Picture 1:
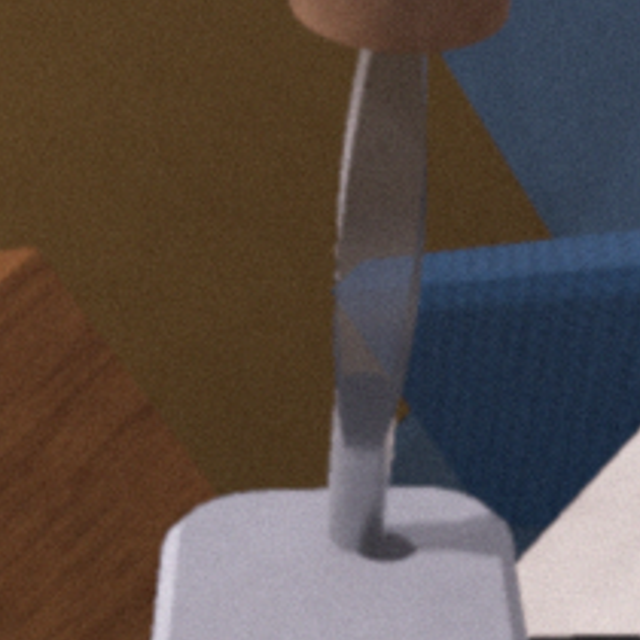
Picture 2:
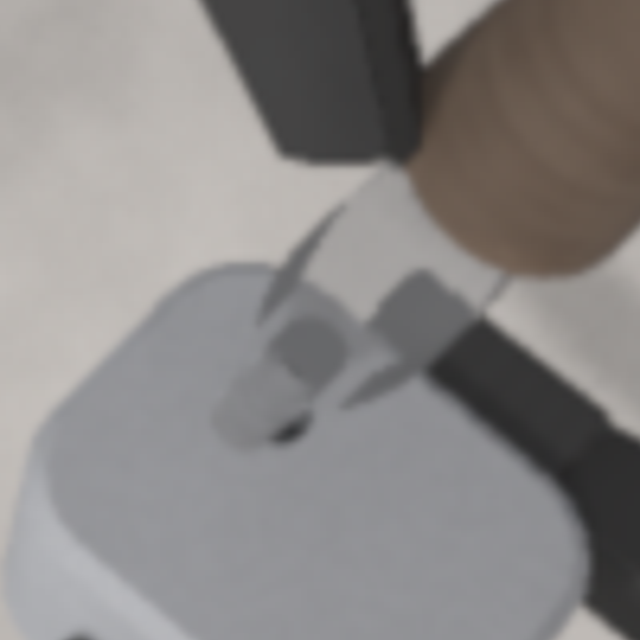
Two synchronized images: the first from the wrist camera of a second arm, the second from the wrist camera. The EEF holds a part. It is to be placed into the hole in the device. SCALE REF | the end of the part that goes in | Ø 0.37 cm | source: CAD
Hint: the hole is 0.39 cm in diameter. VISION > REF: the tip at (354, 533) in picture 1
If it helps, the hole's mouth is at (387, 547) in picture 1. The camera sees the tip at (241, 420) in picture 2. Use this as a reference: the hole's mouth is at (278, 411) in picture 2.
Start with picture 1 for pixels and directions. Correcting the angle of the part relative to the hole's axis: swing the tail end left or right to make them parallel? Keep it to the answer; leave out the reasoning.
left

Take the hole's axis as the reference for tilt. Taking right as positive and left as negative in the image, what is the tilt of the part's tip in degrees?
-5°

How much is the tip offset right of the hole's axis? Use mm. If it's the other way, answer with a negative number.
-2.0

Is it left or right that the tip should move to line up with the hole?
right

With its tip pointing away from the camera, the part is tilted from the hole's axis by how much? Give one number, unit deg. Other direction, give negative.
10

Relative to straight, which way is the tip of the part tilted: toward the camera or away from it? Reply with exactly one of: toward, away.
away

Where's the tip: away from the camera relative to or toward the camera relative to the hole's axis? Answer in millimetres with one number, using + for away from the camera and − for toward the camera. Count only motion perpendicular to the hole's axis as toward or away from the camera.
1.0

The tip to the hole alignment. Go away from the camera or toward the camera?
toward
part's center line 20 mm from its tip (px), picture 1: (377, 257)
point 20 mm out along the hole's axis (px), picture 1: (384, 244)
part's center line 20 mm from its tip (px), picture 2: (383, 285)
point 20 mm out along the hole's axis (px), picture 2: (350, 248)
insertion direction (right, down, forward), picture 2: [-0.29, 0.31, 0.91]
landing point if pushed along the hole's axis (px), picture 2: (240, 423)
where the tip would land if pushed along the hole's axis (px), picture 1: (354, 540)
